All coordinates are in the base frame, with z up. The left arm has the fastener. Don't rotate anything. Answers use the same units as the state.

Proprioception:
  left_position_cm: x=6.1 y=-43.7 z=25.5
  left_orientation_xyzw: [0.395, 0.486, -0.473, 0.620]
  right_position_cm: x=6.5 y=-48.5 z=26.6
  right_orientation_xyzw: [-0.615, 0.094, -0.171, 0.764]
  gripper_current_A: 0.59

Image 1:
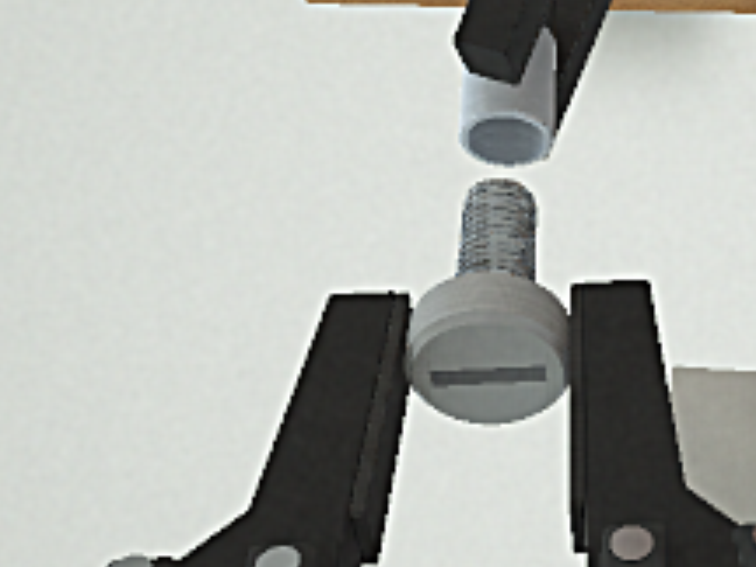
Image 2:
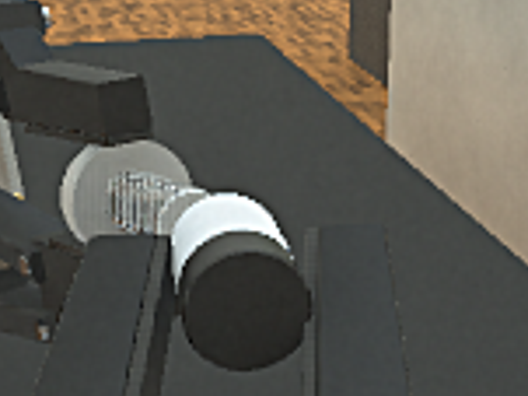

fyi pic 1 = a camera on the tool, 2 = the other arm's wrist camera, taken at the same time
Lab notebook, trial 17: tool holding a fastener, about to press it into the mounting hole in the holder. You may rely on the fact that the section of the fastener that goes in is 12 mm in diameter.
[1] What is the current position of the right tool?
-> x=6.5 y=-48.5 z=26.6
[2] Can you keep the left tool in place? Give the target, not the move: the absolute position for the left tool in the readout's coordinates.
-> x=6.1 y=-43.7 z=25.5
